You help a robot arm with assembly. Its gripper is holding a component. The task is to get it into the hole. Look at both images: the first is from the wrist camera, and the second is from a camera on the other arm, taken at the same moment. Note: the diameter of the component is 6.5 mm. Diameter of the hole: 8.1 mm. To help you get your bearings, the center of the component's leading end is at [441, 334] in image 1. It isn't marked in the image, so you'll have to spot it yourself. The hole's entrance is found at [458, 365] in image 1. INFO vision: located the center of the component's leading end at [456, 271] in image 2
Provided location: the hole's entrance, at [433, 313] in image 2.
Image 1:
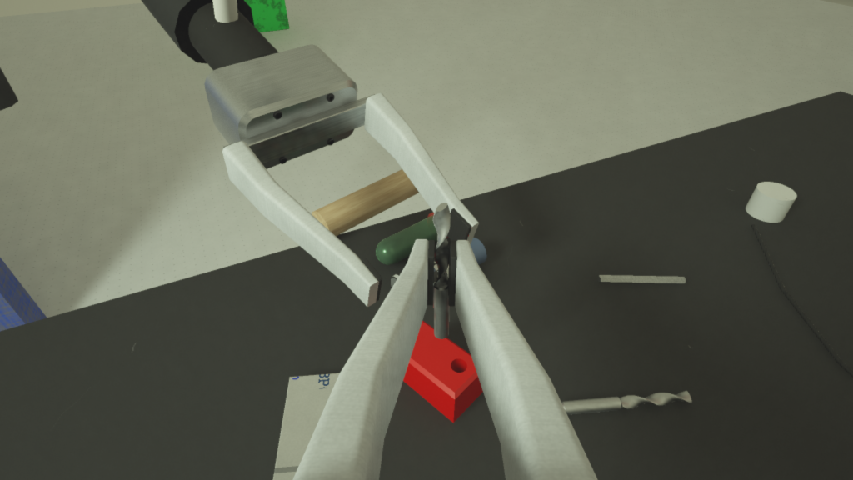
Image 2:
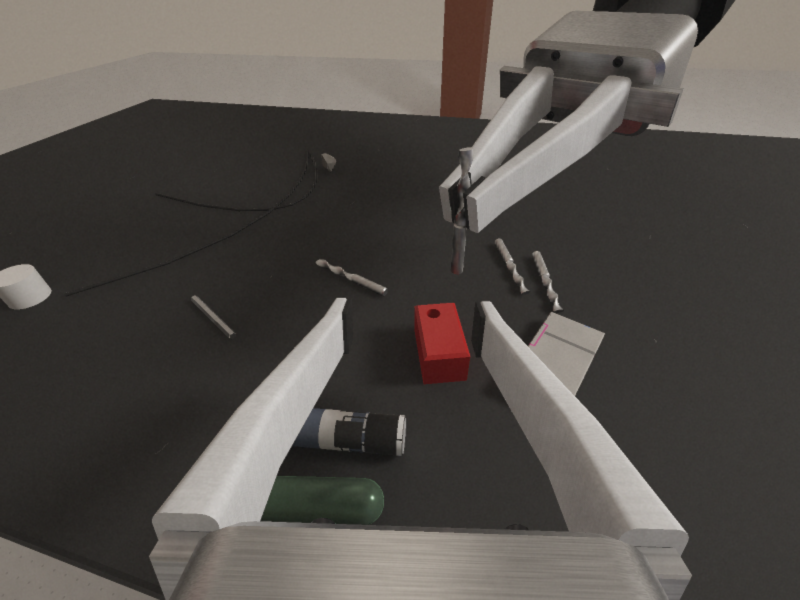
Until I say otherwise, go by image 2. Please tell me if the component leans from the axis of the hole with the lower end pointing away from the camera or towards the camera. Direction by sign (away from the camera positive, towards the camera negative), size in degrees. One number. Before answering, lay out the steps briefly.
If it were straight, the component would be seen about 53° from end-on
It's seen about 51° from end-on
Its back end leans 53 - 51 = 2° towards the camera, so its lower end points away from the camera
Answer: +2
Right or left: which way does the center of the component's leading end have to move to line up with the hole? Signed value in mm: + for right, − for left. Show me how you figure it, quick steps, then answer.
Lower end at [456, 271], hole at [433, 313]
Gap along the axis ≈ 31.6 mm
Pushed straight in, it lands at [452, 314]
Its miss has a component of 19.4 px right
Scale that way ≈ 1.71 px/mm
Offset = 19.4 / 1.71 = 11.3 mm
Answer: -11.3
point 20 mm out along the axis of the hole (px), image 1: [460, 339]
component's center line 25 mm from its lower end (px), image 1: [441, 292]
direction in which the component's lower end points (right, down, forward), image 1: [0.02, 0.80, 0.60]
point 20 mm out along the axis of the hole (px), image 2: [434, 287]
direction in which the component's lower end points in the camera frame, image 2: [0.04, 0.73, 0.68]
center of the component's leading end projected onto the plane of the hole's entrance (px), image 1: [440, 377]
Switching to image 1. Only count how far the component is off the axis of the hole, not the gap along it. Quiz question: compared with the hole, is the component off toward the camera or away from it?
Toward it
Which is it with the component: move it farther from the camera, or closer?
Move it farther from the camera, 7.3 mm.
